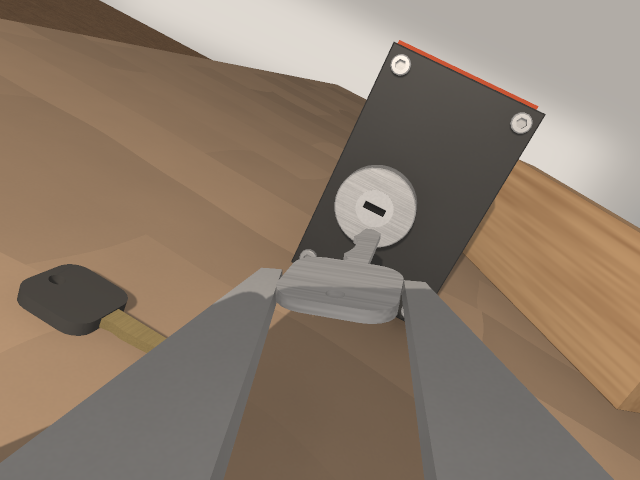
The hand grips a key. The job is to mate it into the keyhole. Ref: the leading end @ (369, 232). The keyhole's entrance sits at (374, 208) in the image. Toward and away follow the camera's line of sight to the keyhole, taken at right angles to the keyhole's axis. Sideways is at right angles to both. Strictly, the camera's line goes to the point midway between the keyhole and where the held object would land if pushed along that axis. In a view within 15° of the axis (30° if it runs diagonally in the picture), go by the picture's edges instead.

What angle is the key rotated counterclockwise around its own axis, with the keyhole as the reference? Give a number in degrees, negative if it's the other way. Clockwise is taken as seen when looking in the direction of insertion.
20
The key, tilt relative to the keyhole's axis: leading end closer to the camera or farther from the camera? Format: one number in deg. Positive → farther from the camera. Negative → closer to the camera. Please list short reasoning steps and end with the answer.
Leading end at (369, 232)
50 mm back along its center line: (335, 298)
If it were straight, that would be at (335, 298)
The difference has a component of 0.0 px closer to the camera
At about 4.44 px/mm, that's 0.0 / 4.44 = 0.0 mm
Its tail end leans asin(0.0 / 50) = 0° that way
=> 0
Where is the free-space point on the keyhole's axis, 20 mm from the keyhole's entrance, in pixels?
(366, 223)
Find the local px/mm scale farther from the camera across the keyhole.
2.8
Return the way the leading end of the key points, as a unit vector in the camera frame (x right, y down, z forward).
[0.23, -0.28, 0.93]
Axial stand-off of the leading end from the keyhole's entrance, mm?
27.3 mm
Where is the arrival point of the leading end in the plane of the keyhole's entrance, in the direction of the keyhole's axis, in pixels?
(380, 210)
